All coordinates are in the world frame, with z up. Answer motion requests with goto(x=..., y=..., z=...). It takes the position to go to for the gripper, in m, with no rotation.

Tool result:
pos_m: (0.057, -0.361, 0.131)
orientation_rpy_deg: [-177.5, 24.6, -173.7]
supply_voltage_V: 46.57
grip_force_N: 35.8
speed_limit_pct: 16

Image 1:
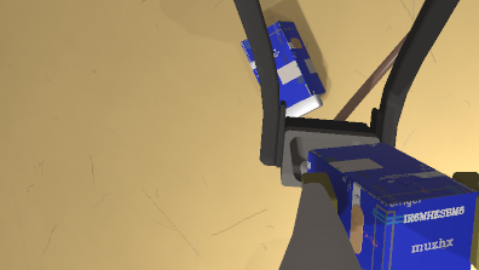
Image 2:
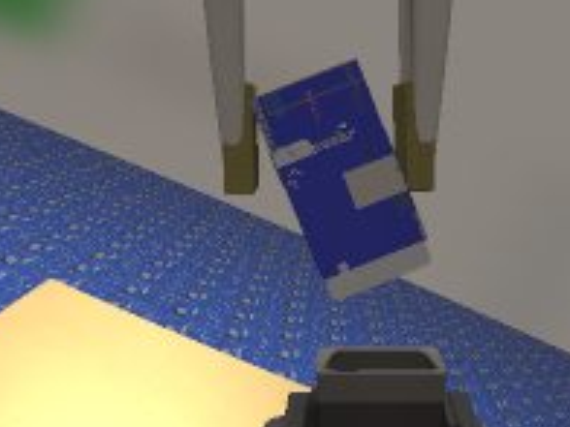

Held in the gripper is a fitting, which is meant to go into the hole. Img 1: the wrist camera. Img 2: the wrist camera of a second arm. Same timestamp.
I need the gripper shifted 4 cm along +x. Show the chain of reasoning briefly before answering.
Now at (0.057, -0.361, 0.131)
Move by (0.040, 0.000, 0.000)
x: 0.057 + 0.040 = 0.097
y: -0.361 + 0.000 = -0.361
z: 0.131 + 0.000 = 0.131
=> goto(x=0.097, y=-0.361, z=0.131)
